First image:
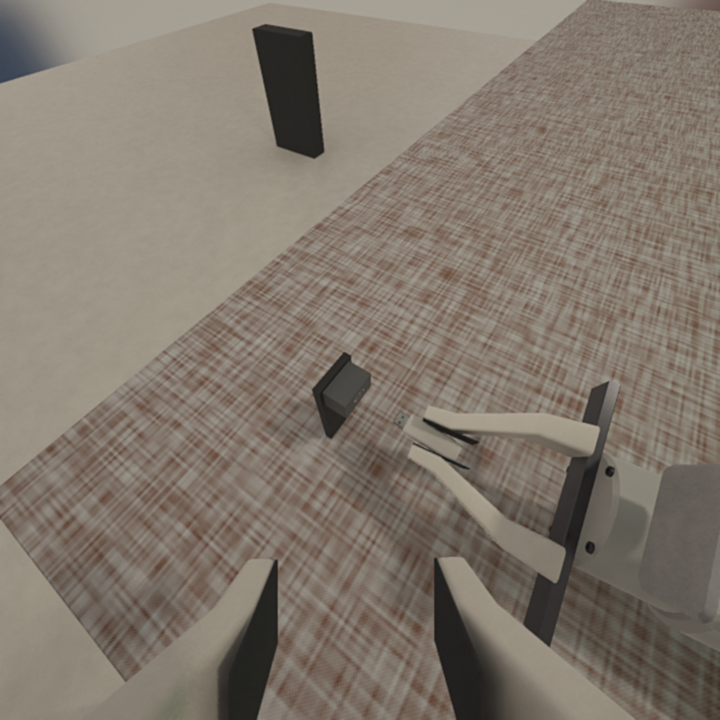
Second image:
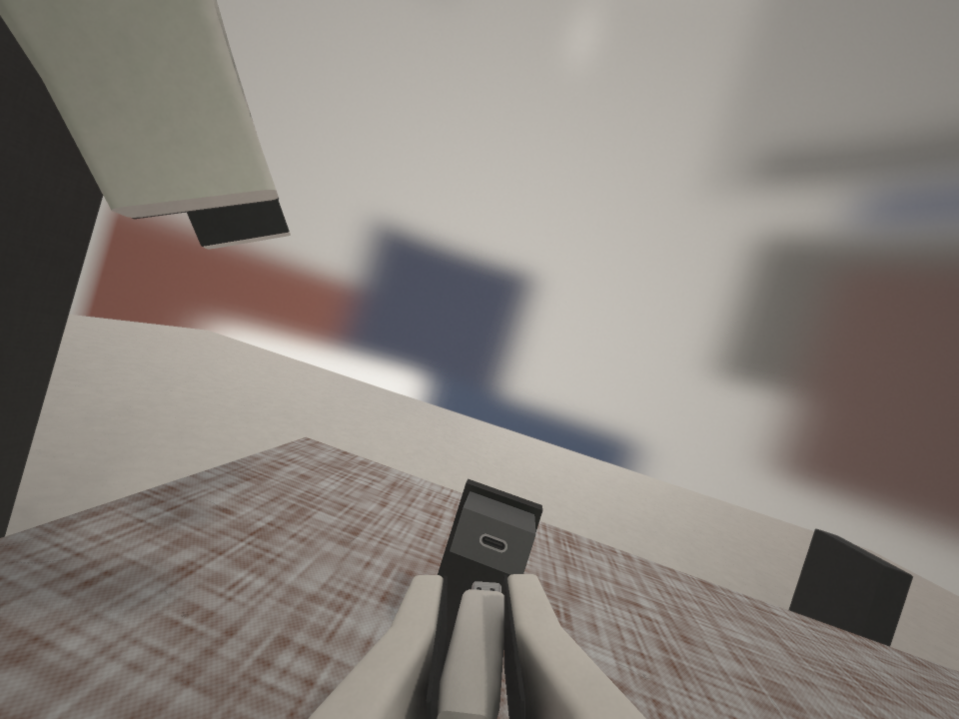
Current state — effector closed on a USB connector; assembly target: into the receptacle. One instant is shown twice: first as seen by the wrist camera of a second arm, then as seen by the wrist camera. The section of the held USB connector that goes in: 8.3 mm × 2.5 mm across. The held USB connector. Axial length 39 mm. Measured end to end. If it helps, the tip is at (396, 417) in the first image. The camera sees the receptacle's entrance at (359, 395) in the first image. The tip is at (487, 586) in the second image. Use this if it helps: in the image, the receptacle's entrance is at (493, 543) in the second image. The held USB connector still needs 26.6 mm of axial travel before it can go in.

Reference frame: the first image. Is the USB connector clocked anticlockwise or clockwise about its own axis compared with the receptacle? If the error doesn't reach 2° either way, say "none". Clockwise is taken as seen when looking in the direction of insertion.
Anticlockwise

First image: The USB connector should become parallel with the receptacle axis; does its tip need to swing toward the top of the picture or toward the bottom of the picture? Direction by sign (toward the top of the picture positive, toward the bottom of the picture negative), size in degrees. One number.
0

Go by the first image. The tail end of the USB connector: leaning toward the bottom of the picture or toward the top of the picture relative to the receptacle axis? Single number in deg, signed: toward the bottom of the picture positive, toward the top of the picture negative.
0

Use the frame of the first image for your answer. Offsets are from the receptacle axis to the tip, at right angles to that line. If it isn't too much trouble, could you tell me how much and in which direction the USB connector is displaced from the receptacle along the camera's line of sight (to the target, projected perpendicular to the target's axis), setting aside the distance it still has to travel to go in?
1.1 mm toward the camera

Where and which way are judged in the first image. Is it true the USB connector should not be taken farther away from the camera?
No

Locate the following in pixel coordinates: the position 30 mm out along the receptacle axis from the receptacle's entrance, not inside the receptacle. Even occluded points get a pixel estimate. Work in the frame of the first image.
(401, 420)

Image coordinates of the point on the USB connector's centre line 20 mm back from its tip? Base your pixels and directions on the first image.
(426, 435)

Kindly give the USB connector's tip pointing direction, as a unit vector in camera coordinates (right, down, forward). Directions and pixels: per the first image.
[-0.83, -0.46, 0.32]

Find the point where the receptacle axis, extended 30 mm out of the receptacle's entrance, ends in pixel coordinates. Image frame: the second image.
(484, 598)

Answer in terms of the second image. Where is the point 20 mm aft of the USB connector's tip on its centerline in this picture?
(478, 641)

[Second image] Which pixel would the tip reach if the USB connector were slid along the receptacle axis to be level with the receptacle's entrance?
(494, 539)

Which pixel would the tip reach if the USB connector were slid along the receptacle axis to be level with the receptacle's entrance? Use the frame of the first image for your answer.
(359, 394)
